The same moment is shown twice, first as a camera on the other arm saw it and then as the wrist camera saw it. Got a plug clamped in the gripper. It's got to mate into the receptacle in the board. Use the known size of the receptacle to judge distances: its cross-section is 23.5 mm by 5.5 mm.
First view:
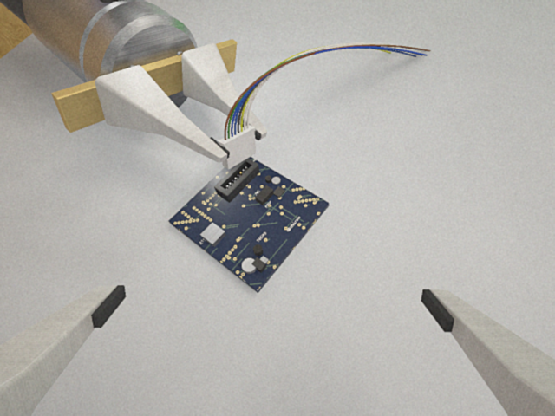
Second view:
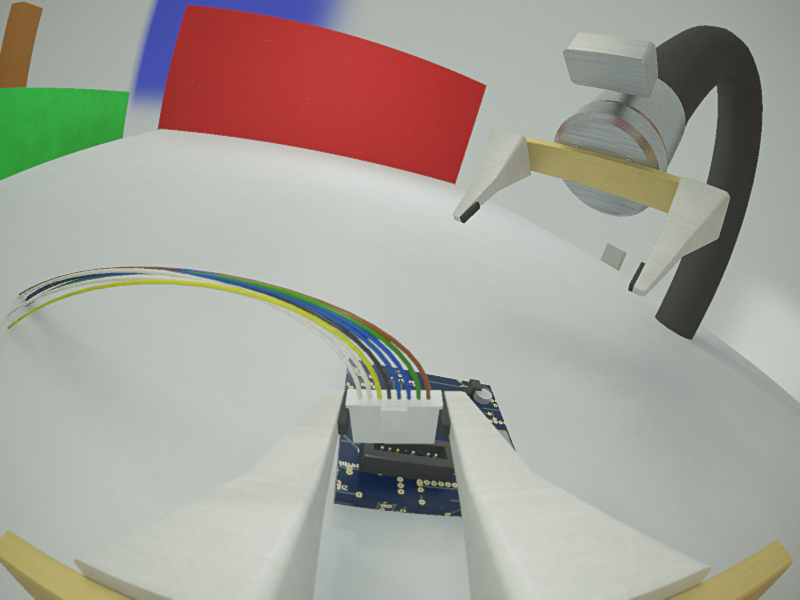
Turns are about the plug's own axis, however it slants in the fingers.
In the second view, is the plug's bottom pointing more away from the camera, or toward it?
away
